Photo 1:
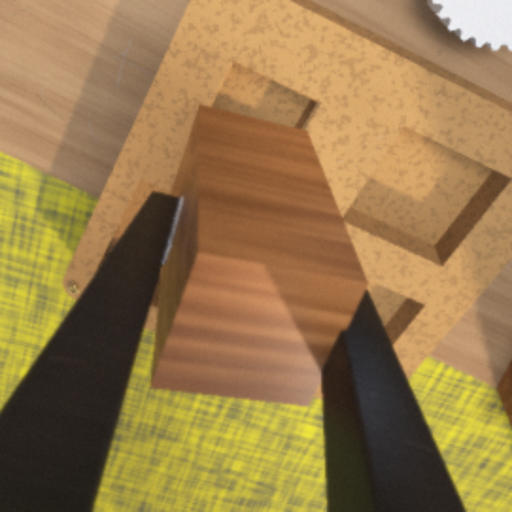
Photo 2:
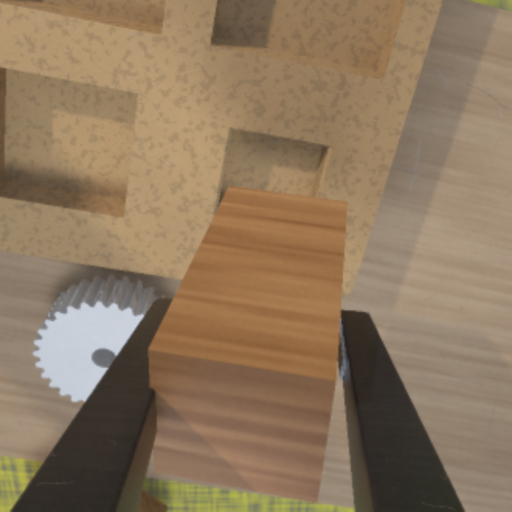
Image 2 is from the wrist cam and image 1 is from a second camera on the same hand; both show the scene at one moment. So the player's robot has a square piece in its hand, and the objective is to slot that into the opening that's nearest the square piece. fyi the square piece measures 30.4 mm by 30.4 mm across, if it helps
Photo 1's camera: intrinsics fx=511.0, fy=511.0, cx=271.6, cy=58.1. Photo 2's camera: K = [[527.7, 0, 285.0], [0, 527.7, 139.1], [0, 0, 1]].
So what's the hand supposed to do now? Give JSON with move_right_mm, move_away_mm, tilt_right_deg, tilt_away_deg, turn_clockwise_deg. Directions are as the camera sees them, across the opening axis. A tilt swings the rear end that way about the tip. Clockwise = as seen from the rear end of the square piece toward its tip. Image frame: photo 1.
{"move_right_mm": 3.0, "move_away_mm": 2.0, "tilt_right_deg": -10, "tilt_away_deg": 1, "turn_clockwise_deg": 8}
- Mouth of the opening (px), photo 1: (255, 120)
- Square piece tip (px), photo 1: (237, 165)
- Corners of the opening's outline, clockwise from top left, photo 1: (233, 62), (317, 103), (275, 174), (195, 137)
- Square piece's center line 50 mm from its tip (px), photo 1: (255, 312)
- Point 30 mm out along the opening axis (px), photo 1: (247, 169)
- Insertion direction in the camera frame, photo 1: [0.04, -0.34, 0.94]
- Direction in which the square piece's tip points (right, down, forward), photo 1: [-0.13, -0.35, 0.93]
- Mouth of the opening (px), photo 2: (271, 183)
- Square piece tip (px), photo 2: (283, 243)
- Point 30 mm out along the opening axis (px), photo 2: (271, 233)
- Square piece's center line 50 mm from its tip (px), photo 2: (243, 404)
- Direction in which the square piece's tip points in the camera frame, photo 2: [0.14, -0.40, 0.91]
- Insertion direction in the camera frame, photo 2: [-0.03, -0.37, 0.93]
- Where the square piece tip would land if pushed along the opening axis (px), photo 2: (281, 188)
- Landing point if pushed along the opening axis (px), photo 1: (247, 113)

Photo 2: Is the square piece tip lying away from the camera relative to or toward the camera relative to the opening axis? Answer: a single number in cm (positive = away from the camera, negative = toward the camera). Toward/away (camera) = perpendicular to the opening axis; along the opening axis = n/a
0.18

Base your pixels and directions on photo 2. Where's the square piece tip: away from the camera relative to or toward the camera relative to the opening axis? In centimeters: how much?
Away, 0.18 cm
